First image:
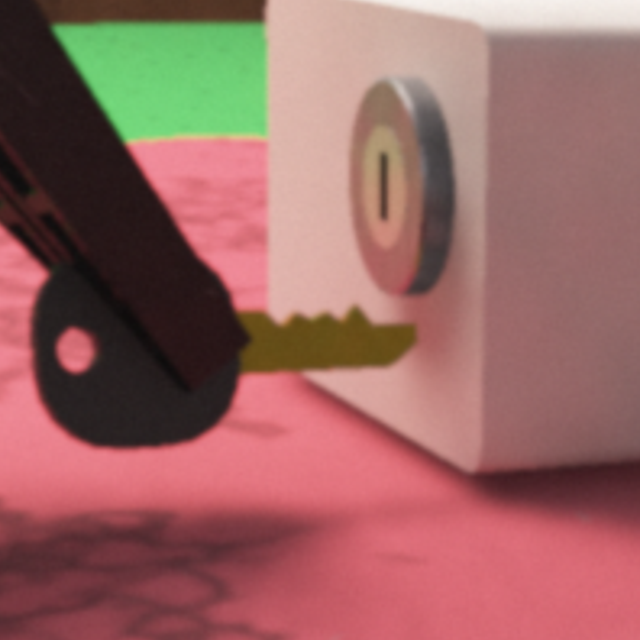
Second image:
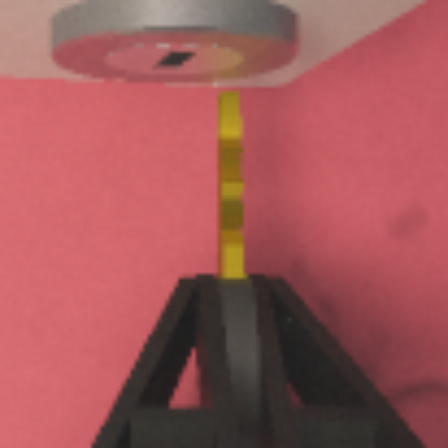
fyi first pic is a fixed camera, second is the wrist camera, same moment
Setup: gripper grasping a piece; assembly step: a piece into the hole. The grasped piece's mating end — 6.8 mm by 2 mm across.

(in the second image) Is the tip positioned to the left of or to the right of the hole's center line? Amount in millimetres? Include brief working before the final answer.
Tip at [228, 93], hole at [174, 59]
Gap along the axis ≈ 0.1 mm
Pushed straight in, it lands at [228, 92]
Its miss has a component of 54.3 px to the right
Scale that way ≈ 10.33 px/mm
Offset = 54.3 / 10.33 = 5.3 mm
Answer: 5.3 mm right

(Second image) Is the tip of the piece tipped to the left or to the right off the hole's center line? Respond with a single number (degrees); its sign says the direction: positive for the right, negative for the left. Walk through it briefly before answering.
Tip at [228, 93]
20 mm back along its center line: [231, 289]
If it were straight, that would be at [231, 289]
The difference has a component of 0.0 px to the left
At about 10.03 px/mm, that's 0.0 / 10.03 = 0.0 mm
Its back end leans asin(0.0 / 20) = 0° that way
Answer: 0

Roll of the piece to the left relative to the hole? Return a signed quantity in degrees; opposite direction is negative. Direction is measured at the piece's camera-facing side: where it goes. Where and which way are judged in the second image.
12

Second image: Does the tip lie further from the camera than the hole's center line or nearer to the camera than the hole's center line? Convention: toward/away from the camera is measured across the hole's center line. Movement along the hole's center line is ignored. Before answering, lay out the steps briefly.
The second image: tip at [228, 93], hole at [174, 59]
The first image: tip at [413, 333], hole at [384, 186]
Let g be the gap along the axis, d the offset away from the second image's camera, and s the offset to the right in the second image
s ≈ 5.3 mm
In the second image it looks 3.6 mm out along the axis: 0.98 g + 0.22 d = 3.6
In the first image it looks 15.0 mm across the axis (down is positive): 0.99 d - 0.15 s = 15.0
Solving: g = 0.1 mm, d = 16.0 mm
Answer: further
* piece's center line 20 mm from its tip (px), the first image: [224, 342]
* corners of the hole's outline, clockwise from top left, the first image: [380, 151], [388, 153], [387, 222], [379, 219]
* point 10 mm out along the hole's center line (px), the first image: [292, 189]
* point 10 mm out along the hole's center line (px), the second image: [175, 166]
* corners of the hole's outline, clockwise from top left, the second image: [151, 66], [171, 50], [197, 51], [176, 68]
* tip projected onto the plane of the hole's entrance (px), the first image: [415, 333]
